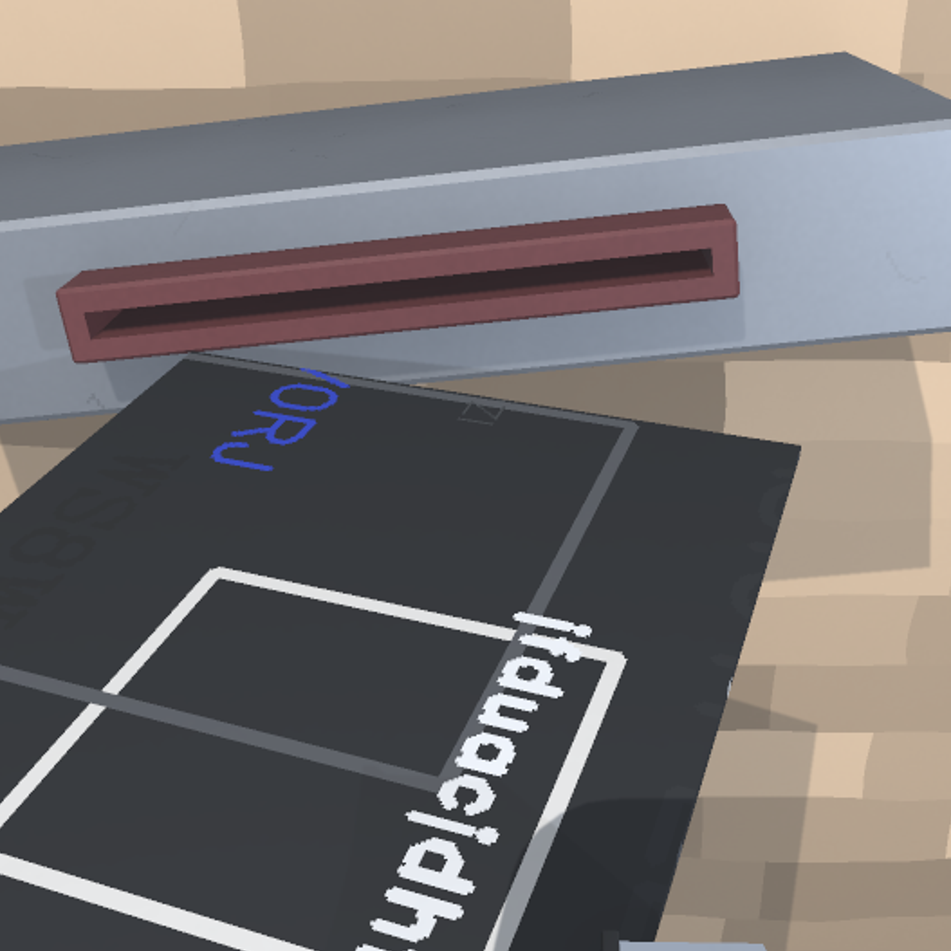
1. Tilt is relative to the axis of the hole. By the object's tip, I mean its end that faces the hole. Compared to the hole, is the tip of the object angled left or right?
Right.

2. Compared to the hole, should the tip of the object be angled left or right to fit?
Left.

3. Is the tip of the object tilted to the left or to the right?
The tip is tilted to the right.

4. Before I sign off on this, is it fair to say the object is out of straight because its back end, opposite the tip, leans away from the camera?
Yes

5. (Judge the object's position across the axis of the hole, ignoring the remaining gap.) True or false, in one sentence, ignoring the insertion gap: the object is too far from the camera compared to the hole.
True, it is too far from the camera.

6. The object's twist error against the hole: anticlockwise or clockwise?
The twist error is clockwise.

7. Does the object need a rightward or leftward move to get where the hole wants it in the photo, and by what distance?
Leftward, 8.8 mm
